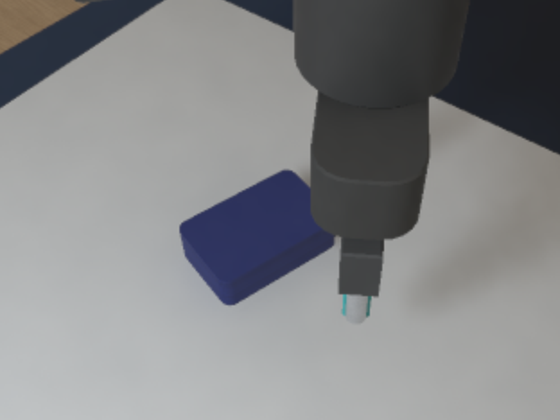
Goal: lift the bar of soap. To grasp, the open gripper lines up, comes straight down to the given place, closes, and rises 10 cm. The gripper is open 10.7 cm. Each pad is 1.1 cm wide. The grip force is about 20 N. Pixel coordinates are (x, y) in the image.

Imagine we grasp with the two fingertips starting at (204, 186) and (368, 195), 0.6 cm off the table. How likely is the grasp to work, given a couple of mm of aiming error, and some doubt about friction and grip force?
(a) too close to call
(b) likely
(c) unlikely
c
